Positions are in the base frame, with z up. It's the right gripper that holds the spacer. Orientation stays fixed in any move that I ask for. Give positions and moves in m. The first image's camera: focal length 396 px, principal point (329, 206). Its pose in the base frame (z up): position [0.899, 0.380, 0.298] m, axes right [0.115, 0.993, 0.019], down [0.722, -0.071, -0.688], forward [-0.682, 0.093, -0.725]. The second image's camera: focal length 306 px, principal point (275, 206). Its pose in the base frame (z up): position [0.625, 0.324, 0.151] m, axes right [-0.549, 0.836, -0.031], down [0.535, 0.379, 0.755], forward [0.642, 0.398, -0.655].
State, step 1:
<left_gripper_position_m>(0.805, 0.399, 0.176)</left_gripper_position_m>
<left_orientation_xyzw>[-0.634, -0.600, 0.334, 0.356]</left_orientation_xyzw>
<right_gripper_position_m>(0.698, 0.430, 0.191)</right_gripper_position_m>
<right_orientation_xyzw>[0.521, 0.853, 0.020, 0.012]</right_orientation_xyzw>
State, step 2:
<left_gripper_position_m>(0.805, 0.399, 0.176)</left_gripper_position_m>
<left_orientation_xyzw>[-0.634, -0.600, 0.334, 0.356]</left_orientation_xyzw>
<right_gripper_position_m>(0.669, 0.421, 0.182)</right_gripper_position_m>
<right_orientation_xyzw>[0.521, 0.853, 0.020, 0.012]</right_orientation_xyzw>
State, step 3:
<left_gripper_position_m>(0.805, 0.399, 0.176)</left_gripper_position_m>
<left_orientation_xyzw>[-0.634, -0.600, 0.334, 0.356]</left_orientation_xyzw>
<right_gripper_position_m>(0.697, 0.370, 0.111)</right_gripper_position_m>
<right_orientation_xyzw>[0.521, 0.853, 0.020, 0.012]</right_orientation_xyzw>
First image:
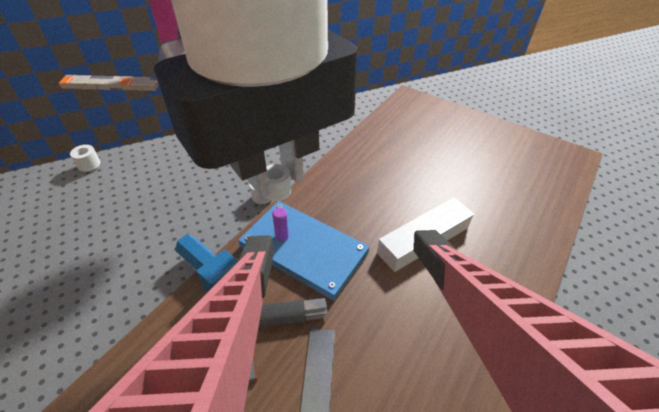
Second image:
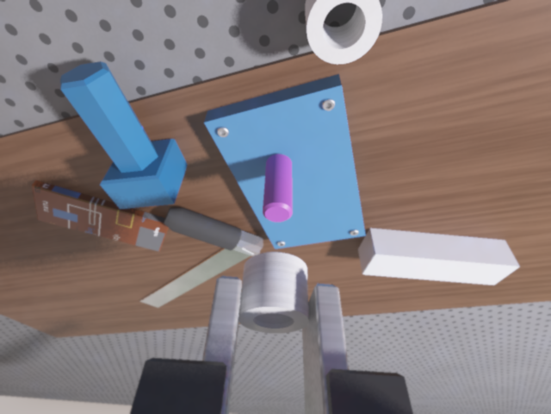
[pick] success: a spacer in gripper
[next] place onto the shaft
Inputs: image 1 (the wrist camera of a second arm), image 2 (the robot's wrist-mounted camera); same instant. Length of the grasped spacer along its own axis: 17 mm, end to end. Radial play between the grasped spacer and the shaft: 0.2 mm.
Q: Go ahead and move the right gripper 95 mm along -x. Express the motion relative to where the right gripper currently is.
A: (-0.095, 0.000, 0.000)
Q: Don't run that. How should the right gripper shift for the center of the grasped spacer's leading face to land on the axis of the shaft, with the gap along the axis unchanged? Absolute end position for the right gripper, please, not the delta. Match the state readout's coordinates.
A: (0.697, 0.370, 0.111)
